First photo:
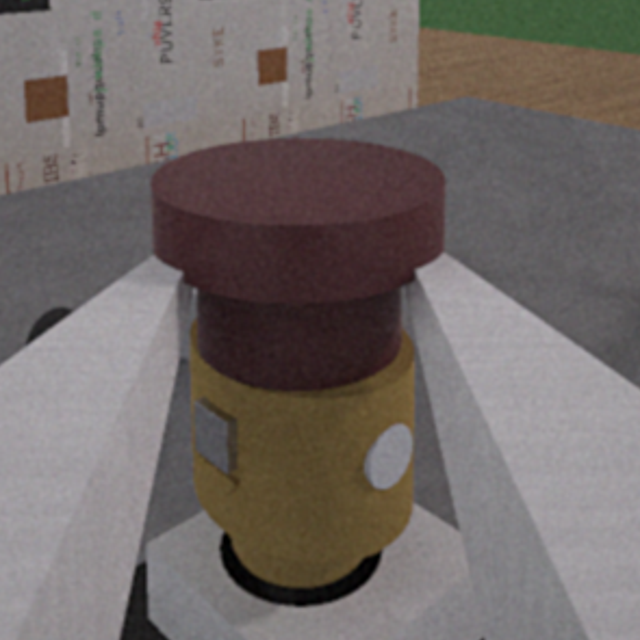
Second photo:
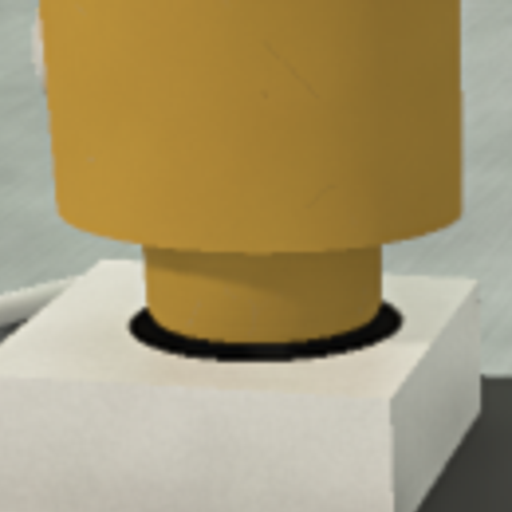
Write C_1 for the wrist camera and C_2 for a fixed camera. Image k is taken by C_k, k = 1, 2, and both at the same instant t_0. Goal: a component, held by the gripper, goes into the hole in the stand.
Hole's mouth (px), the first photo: (301, 543)
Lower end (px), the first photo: (301, 537)
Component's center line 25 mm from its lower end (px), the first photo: (300, 428)
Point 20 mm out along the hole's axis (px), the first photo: (300, 456)
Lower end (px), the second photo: (265, 310)
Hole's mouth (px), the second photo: (266, 321)
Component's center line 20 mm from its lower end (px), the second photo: (257, 148)
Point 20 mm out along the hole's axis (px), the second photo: (258, 160)
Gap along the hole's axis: 1 mm
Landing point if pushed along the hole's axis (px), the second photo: (266, 321)
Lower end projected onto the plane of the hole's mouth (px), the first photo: (301, 543)
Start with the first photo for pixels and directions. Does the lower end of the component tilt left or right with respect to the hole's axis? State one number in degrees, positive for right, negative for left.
0
